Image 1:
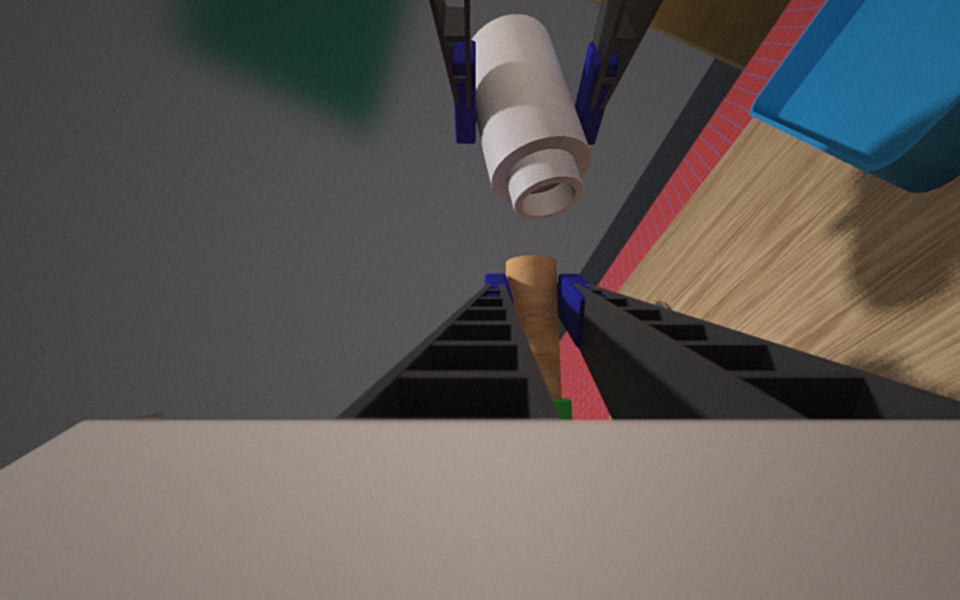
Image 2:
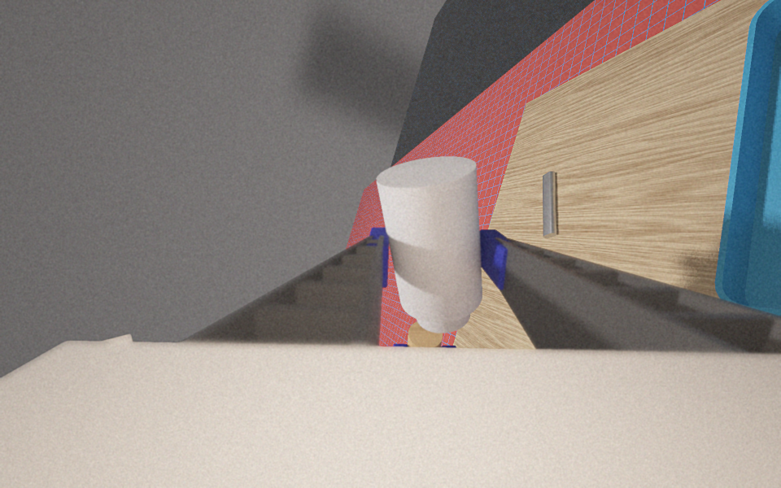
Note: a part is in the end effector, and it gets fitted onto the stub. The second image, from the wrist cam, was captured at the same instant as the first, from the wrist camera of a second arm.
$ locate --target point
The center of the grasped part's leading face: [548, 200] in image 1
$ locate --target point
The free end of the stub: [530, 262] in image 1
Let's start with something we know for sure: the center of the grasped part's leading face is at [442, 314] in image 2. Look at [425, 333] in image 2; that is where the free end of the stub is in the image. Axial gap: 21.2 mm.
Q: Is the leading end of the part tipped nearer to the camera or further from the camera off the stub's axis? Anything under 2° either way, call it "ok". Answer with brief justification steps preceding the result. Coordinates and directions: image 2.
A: If it were straight, the part would be seen about 42° from end-on
It's seen about 49° from end-on
Its tail end leans 49 - 42 = 7° further from the camera, so its leading end points nearer to the camera
=> Nearer
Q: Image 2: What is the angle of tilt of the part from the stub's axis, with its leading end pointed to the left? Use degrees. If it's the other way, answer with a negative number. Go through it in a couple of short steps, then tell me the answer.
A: Leading end at [442, 314]
50 mm back along its center line: [430, 216]
If it were straight, that would be at [457, 224]
The difference has a component of 28.3 px to the left
At about 2.66 px/mm, that's 28.3 / 2.66 = 10.6 mm
Its tail end leans asin(10.6 / 50) = 12° that way, so its leading end points to the right
=> -12
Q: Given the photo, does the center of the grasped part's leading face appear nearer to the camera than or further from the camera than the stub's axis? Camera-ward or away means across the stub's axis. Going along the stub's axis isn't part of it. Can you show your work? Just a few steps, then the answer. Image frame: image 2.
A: Image 2: leading end at [442, 314], stub at [425, 333]
Image 1: leading end at [548, 200], stub at [530, 262]
Let g be the gap along the axis, d the offset away from image 2's camera, and s the offset to the right in image 2
s ≈ 7.0 mm
In image 2 it looks 9.9 mm out along the axis: 0.61 g + 0.79 d - 0.03 s = 9.9
In image 1 it looks 21.5 mm out along the axis: 0.96 g - 0.28 d + 0.02 s = 21.5
Solving: g = 21.2 mm, d = -3.6 mm
=> Nearer
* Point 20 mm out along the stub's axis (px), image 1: [529, 209]
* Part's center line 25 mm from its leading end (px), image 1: [532, 143]
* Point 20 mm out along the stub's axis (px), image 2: [428, 307]
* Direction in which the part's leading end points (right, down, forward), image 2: [0.17, 0.87, 0.46]
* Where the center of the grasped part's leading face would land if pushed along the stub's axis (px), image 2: [438, 342]
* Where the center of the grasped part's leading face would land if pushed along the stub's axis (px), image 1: [550, 258]
